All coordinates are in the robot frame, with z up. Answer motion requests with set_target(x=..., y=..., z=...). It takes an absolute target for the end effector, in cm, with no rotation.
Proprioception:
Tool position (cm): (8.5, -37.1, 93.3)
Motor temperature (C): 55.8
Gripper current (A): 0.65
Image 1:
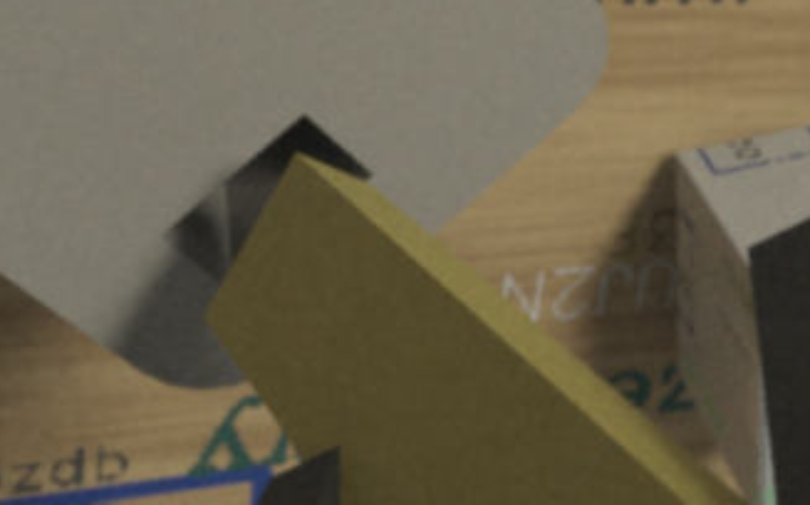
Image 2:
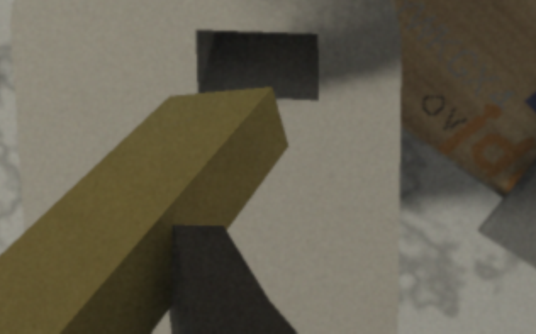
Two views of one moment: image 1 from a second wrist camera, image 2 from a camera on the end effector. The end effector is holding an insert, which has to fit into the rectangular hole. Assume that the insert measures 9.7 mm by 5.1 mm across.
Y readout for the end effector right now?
-37.1 cm
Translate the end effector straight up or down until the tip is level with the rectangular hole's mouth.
set_target(x=8.5, y=-37.1, z=92.5)
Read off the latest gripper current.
0.65 A
